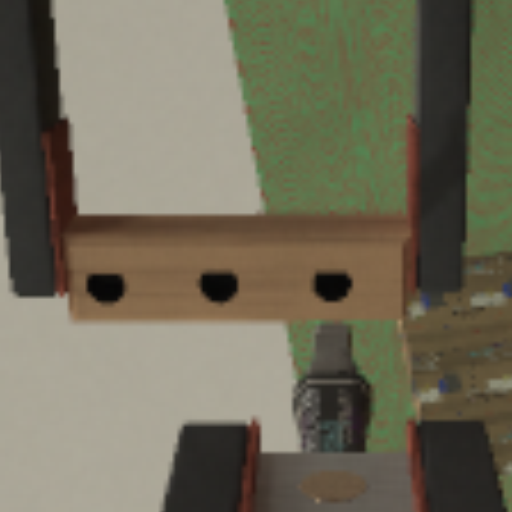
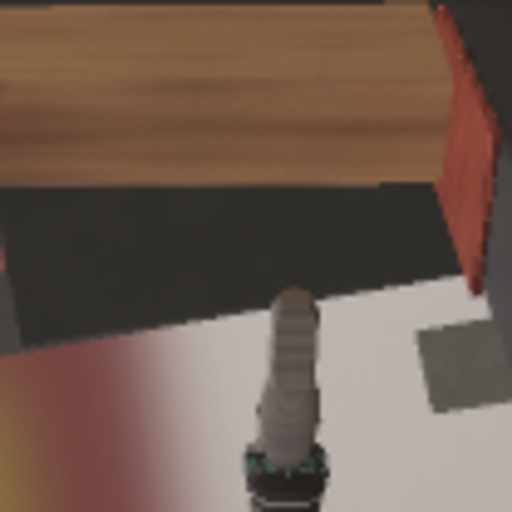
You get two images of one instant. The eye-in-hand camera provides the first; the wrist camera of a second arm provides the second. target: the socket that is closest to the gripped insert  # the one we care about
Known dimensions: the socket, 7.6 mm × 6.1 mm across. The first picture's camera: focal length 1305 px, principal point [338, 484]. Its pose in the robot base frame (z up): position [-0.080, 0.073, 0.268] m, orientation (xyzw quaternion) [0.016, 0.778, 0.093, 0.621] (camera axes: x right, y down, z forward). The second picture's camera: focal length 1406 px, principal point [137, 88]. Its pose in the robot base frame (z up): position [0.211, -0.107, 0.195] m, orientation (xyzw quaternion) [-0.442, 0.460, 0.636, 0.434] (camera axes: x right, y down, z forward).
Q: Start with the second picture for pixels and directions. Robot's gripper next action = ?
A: It's lined up and straight, so guide it straight in.
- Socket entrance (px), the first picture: [331, 283]
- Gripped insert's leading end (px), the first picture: [332, 330]
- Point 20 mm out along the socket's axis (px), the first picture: [332, 320]
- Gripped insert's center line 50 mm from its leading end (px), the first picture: [333, 455]
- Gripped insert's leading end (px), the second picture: [295, 299]
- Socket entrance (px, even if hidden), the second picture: [305, 147]
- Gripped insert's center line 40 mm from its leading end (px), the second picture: [283, 503]
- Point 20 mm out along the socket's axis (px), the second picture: [297, 271]
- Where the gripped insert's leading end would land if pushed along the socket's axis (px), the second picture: [305, 147]
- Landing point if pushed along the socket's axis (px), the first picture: [331, 283]
